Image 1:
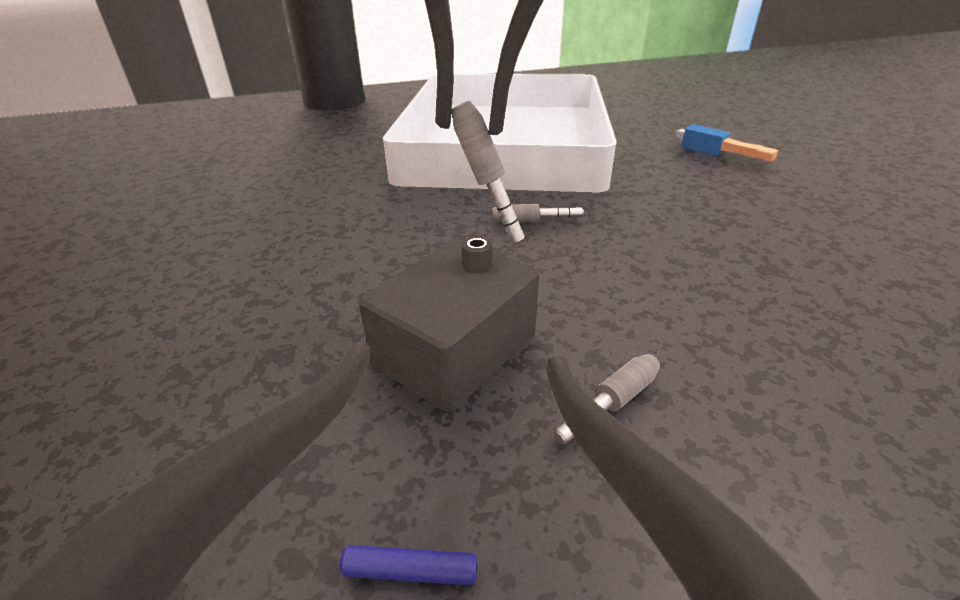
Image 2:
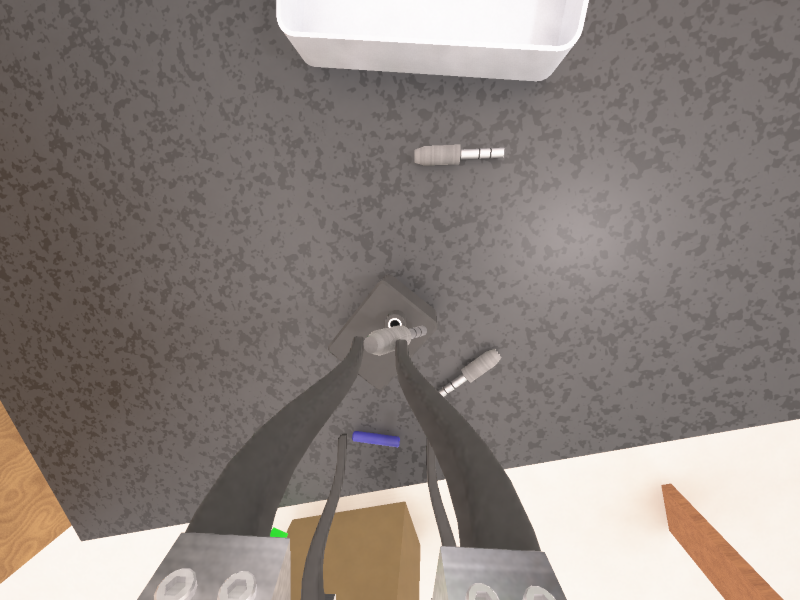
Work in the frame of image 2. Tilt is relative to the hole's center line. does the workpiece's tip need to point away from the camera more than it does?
no
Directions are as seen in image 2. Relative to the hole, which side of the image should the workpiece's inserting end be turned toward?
Left
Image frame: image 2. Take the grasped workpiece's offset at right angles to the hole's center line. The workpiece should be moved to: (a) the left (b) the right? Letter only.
a
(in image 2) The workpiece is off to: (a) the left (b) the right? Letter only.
b
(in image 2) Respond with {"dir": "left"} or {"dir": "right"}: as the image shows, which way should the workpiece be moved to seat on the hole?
{"dir": "left"}
